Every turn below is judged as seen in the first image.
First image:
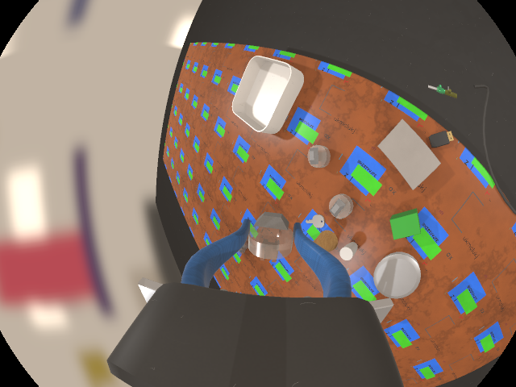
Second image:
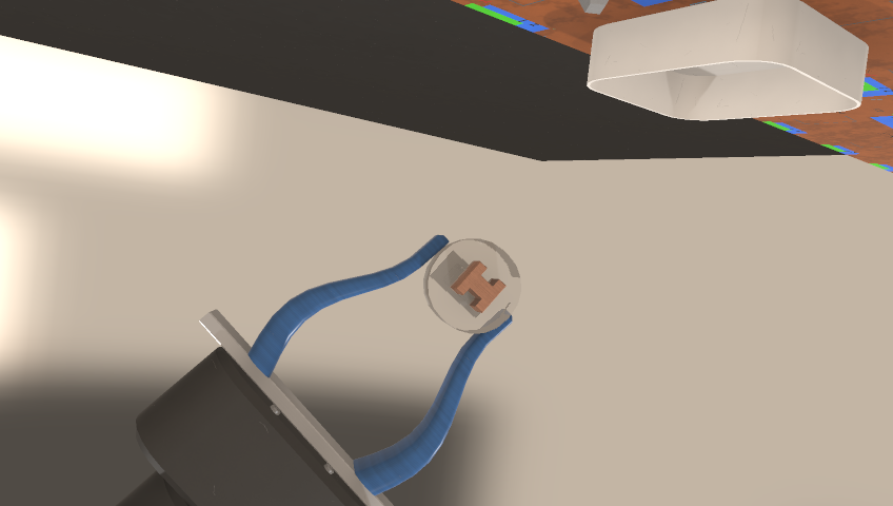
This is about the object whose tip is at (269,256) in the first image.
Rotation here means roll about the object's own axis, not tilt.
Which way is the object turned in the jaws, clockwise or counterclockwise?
clockwise
